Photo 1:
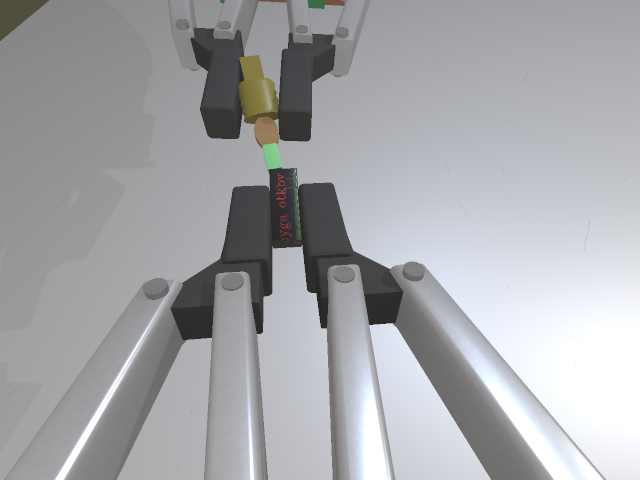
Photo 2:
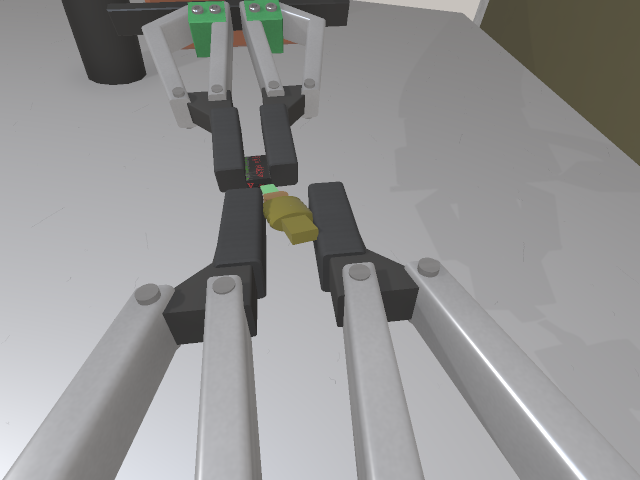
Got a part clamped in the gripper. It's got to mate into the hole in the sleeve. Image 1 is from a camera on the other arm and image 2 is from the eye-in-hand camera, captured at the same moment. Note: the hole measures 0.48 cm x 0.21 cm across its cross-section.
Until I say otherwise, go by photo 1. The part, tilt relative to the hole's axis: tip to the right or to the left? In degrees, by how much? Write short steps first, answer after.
Tip at [275, 169]
30 mm back along its center line: [256, 90]
If it were straight, that would be at [271, 96]
The difference has a component of 14.1 px to the left
At about 2.94 px/mm, that's 14.1 / 2.94 = 4.8 mm
Its back end leans asin(4.8 / 30) = 9° that way, so its tip points to the right
Answer: Right, 9°
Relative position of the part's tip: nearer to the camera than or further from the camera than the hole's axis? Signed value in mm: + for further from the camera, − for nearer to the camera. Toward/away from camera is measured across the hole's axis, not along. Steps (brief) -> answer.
Photo 1: tip at [275, 169], hole at [283, 173]
Photo 2: tip at [266, 187], hole at [259, 186]
Let g be the gap along the axis, d the offset away from photo 1's camera, and s the offset to the right in photo 1
s ≈ -2.5 mm
In photo 1 it looks 1.3 mm out along the axis: 0.84 g - 0.54 d - 0.01 s = 1.3
In photo 2 it looks 0.4 mm out along the axis: 0.41 g + 0.91 d + 0.01 s = 0.4
Solving: g = 1.4 mm, d = -0.2 mm
Answer: -0.2
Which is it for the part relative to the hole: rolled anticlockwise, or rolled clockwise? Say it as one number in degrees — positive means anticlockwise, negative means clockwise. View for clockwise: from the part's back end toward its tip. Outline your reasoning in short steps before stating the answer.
Across its tip, its midline runs from [267, 170] to [282, 168]
Matched to the hole, that would run from [267, 170] to [282, 168]
So it's rolled about 0°
Answer: 0
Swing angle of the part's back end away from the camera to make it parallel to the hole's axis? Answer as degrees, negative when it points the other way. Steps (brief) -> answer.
Tip at [275, 169]
30 mm back along its center line: [256, 90]
If it were straight, that would be at [271, 96]
The difference has a component of 7.3 px nearer to the camera
At about 2.22 px/mm, that's 7.3 / 2.22 = 3.3 mm
Its back end leans asin(3.3 / 30) = 6° that way, so its tip points further from the camera
Answer: 6
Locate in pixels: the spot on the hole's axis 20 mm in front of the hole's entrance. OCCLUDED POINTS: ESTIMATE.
[280, 122]
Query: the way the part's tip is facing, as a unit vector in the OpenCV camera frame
[0.24, 0.94, -0.24]
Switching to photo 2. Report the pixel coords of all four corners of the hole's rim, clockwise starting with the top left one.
[252, 184], [266, 183], [266, 188], [252, 190]
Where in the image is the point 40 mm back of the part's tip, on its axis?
[301, 232]
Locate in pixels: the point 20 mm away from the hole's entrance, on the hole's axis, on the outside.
[263, 213]
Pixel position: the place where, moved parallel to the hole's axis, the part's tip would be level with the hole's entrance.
[266, 185]
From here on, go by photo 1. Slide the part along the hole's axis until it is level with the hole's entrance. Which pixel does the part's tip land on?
[275, 173]
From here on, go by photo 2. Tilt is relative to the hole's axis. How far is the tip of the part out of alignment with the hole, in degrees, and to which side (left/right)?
9 degrees, left
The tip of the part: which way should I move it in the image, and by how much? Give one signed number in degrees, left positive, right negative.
-9°
